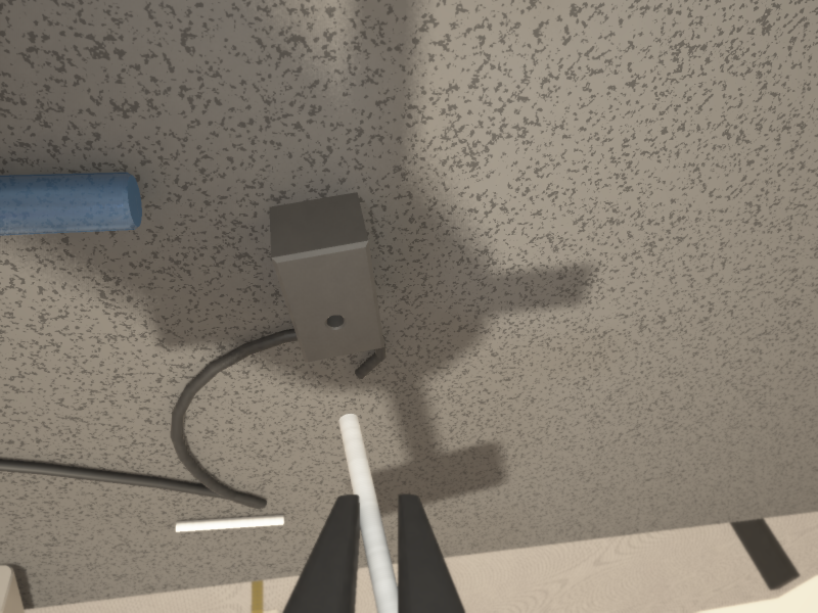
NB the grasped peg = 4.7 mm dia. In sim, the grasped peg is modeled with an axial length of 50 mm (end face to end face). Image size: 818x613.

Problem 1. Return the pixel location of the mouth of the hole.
(335, 322)
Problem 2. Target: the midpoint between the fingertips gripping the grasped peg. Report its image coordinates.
(379, 507)
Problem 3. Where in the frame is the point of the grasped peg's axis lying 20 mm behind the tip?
(364, 491)
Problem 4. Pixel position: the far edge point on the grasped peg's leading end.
(349, 425)
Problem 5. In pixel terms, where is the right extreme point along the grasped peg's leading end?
(357, 417)
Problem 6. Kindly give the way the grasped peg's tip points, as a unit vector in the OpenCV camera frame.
[-0.25, -0.64, 0.73]
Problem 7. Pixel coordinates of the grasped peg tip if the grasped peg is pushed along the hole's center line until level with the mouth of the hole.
(334, 319)
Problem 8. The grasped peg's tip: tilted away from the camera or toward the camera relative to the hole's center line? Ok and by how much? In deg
4° away
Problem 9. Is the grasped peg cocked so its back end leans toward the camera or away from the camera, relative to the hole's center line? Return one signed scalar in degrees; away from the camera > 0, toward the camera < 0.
-4
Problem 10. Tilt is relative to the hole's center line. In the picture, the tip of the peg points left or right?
left
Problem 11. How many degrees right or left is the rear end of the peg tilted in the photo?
3° right.
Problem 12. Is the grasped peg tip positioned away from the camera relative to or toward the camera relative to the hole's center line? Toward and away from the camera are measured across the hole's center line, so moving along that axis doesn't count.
Toward
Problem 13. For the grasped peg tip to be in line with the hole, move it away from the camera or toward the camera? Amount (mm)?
1.5 mm away
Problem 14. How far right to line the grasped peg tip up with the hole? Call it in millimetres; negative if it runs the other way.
0.3
